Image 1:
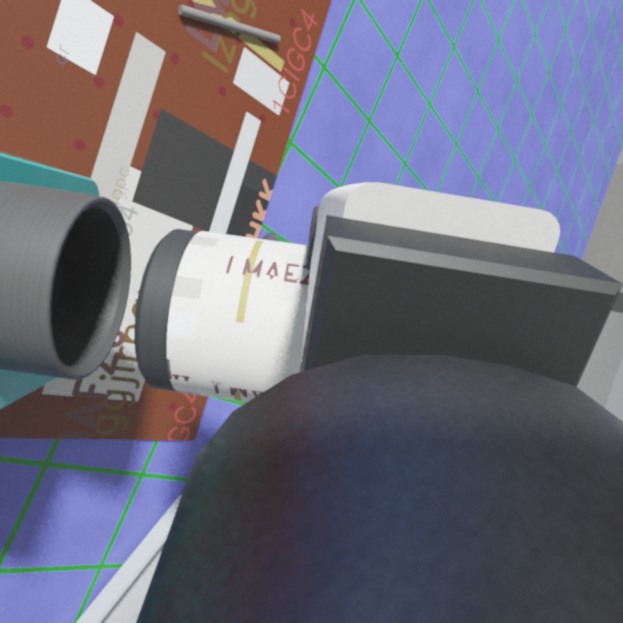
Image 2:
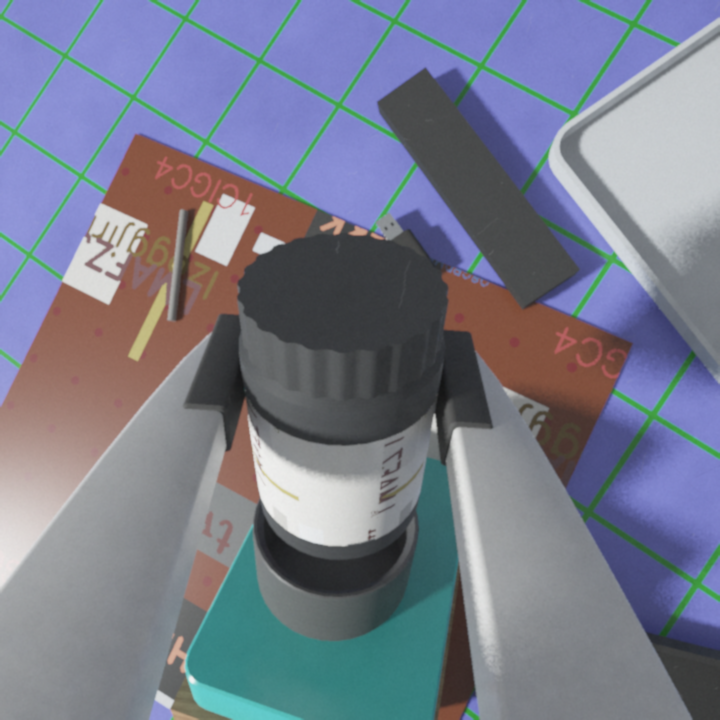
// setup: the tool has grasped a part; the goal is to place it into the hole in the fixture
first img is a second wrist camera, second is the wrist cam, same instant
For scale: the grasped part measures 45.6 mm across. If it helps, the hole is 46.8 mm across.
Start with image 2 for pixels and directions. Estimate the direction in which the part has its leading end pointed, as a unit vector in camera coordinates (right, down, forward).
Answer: [-0.03, 0.75, 0.66]

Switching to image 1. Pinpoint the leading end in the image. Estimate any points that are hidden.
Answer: (163, 307)

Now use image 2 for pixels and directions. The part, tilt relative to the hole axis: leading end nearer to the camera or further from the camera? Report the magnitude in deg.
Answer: further, 2°

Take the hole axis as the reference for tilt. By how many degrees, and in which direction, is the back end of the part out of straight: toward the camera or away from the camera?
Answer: 2°, toward the camera

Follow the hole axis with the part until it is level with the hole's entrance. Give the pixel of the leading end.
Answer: (337, 531)

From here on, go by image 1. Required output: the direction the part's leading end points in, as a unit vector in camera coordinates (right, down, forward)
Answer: [-0.99, -0.14, 0.01]

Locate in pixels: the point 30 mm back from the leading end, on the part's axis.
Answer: (267, 322)

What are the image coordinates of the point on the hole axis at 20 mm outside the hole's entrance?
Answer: (165, 299)

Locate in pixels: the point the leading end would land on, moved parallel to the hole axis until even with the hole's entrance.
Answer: (89, 296)

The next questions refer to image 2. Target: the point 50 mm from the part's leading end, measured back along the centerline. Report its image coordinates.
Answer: (342, 362)

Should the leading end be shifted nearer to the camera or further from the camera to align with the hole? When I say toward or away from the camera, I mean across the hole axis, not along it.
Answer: further

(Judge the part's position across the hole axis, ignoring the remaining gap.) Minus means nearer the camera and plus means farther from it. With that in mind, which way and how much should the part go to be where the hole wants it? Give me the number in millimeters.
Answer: +5 mm

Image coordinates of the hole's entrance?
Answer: (336, 518)

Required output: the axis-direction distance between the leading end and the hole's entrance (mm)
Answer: 21 mm

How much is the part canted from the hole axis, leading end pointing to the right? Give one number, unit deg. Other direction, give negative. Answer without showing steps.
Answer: 2

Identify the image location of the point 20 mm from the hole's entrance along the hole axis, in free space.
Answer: (339, 478)

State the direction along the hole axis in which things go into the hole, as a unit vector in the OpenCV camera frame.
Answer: [-0.07, 0.77, 0.63]

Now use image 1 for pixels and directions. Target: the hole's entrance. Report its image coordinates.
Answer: (97, 289)

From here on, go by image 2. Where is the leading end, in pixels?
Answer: (340, 490)

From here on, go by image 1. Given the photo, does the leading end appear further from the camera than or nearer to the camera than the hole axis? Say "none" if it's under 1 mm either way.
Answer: nearer

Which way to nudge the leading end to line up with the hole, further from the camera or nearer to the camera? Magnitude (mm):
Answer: further, 4 mm
